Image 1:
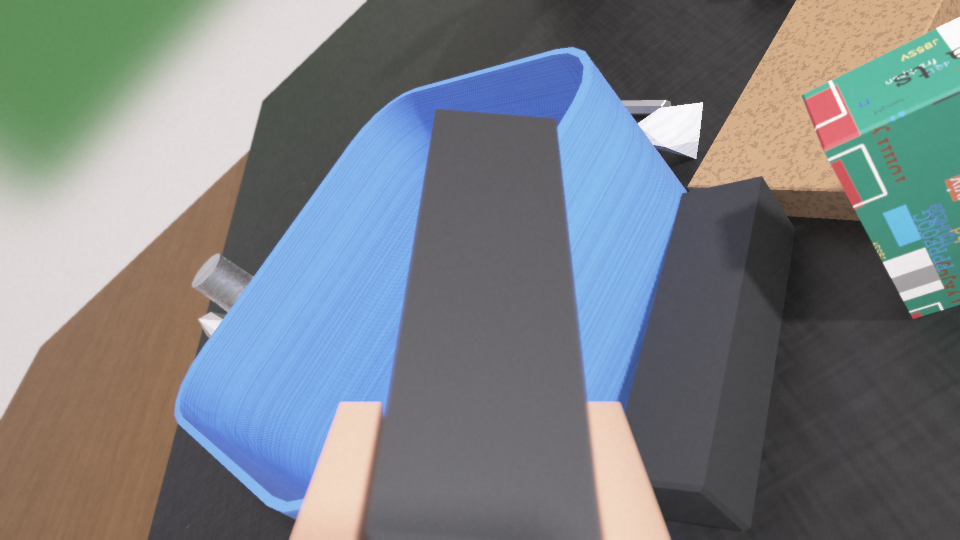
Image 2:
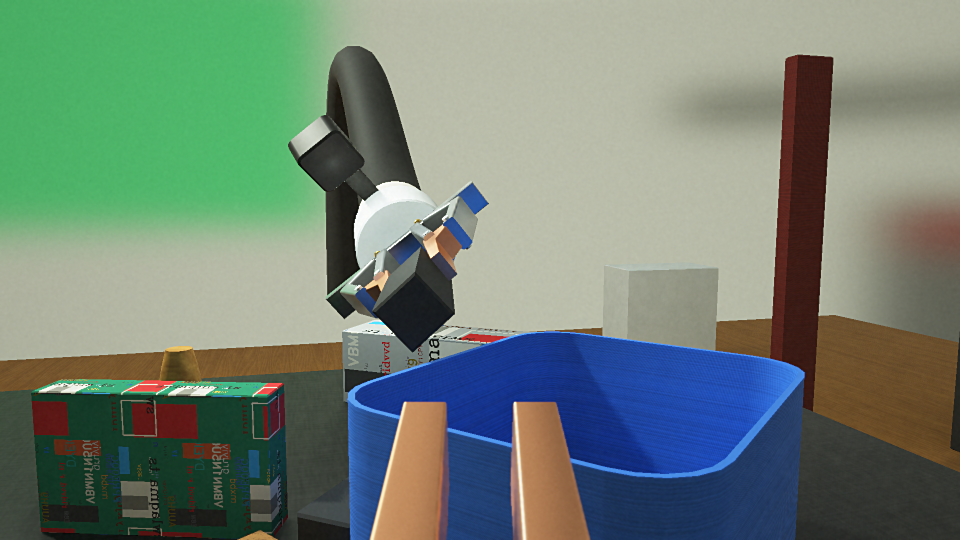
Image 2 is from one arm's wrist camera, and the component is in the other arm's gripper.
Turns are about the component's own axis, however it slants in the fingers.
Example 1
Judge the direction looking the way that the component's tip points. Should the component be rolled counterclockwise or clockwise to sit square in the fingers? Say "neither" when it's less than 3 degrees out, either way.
Counterclockwise

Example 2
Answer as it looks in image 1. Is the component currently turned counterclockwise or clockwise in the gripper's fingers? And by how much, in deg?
4.2 degrees clockwise

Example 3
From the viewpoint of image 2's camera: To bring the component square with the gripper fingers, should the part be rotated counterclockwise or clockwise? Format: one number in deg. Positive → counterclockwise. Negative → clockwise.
-4.2

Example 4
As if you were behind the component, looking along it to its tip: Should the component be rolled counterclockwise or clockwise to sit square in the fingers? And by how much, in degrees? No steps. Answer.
4.2 degrees counterclockwise
